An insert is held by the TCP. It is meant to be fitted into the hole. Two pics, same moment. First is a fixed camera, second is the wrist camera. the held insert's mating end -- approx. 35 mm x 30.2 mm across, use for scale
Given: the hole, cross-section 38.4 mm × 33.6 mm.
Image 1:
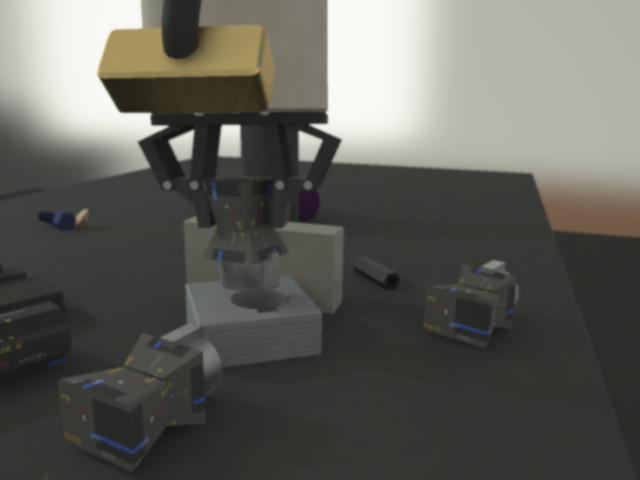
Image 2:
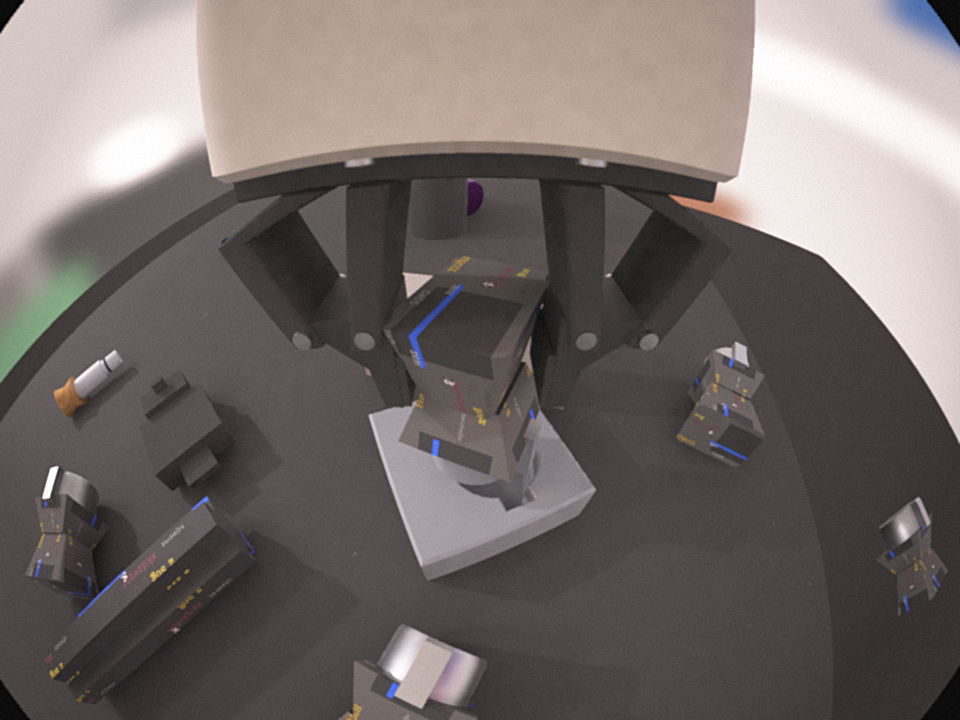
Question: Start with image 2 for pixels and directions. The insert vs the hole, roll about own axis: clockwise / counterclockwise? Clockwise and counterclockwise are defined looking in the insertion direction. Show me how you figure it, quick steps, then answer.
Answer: Across its tip, its midline runs from [433, 435] to [521, 464]
Matched to the hole, that would run from [457, 417] to [497, 487]
So it's rolled about 43° counterclockwise
Answer: Counterclockwise
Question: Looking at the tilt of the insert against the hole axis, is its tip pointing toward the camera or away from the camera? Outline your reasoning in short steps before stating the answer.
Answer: If it were straight, the insert would be seen about 32° from end-on
It's seen about 36° from end-on
Its upper end leans 36 - 32 = 4° away from the camera, so its tip points toward the camera
Answer: Toward
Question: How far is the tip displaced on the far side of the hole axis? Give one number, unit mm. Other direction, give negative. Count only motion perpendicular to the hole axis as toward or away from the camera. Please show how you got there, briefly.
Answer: Image 2: tip at [475, 450], hole at [494, 456]
Image 1: tip at [247, 284], hole at [260, 297]
Let g be the gap along the axis, d the offset away from image 2's camera, and s the offset to the right in image 2
s ≈ -6.9 mm
In image 2 it looks 1.4 mm out along the axis: 0.52 g + 0.85 d + 0.04 s = 1.4
In image 1 it looks 8.1 mm out along the axis: 0.93 g + 0.34 d - 0.11 s = 8.1
Solving: g = 9.2 mm, d = -3.7 mm
Answer: -3.7
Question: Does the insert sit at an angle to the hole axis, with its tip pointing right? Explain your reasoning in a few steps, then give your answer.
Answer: Tip at [475, 450]
50 mm back along its center line: [476, 330]
If it were straight, that would be at [482, 340]
The difference has a component of 7.9 px left
At about 4.02 px/mm, that's 7.9 / 4.02 = 2.0 mm
Its upper end leans asin(2.0 / 50) = 2° that way, so its tip points right
Answer: Yes
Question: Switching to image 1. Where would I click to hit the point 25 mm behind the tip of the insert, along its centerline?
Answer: [245, 241]
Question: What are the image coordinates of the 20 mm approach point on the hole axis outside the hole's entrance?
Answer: [260, 265]
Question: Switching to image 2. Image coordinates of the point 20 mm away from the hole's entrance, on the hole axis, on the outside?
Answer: [498, 425]
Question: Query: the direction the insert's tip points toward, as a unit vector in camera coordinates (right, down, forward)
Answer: [0.00, 0.78, 0.63]
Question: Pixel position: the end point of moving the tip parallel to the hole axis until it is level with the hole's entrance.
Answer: [475, 463]
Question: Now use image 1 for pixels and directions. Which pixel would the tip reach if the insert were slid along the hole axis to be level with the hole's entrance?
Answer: [247, 299]
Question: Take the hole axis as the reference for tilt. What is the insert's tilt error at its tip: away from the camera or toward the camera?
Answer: The tip is off by 5° toward the camera.
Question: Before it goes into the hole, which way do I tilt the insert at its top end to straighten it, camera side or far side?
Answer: Camera side
